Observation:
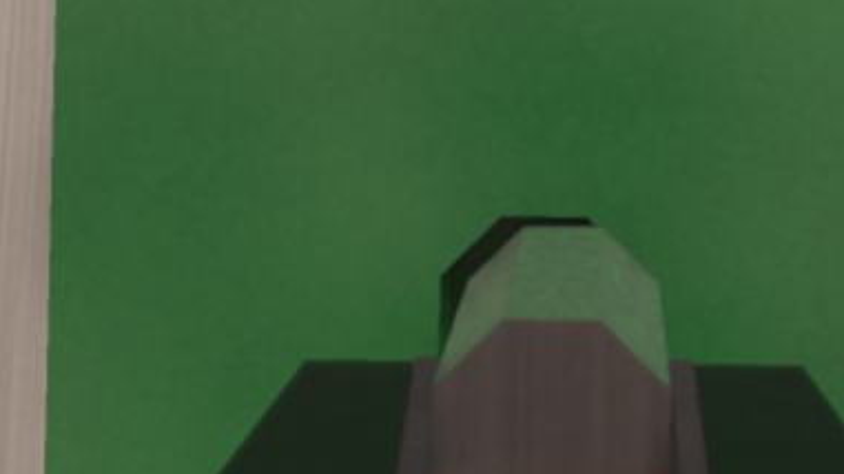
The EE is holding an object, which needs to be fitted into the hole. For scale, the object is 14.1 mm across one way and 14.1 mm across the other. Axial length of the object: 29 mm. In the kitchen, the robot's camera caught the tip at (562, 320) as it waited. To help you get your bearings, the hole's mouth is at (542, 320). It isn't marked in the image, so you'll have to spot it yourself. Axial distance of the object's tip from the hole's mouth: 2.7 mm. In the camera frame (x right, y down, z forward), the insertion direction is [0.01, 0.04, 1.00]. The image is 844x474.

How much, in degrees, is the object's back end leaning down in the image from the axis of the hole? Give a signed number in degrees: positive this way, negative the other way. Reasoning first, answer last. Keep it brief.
Tip at (562, 320)
20 mm back along its center line: (555, 395)
If it were straight, that would be at (559, 356)
The difference has a component of 39.6 px down in the image
At about 15.74 px/mm, that's 39.6 / 15.74 = 2.5 mm
Its back end leans asin(2.5 / 20) = 7° that way, so its tip points up in the image
Final answer: 7
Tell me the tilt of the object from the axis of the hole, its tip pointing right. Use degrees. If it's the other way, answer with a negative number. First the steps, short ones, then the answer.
Tip at (562, 320)
20 mm back along its center line: (555, 395)
If it were straight, that would be at (559, 356)
The difference has a component of 4.3 px left
At about 15.64 px/mm, that's 4.3 / 15.64 = 0.3 mm
Its back end leans asin(0.3 / 20) = 1° that way, so its tip points right
Final answer: 1
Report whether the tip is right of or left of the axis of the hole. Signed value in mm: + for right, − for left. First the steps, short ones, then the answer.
Tip at (562, 320), hole at (542, 320)
Gap along the axis ≈ 2.7 mm
Pushed straight in, it lands at (563, 316)
Its miss has a component of 20.4 px right
Scale that way ≈ 13.14 px/mm
Offset = 20.4 / 13.14 = 1.6 mm
Final answer: 1.6
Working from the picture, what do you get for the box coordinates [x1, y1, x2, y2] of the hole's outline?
[438, 216, 647, 425]
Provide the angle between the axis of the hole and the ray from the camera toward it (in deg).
7
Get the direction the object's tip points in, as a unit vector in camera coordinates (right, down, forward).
[0.02, -0.08, 1.00]
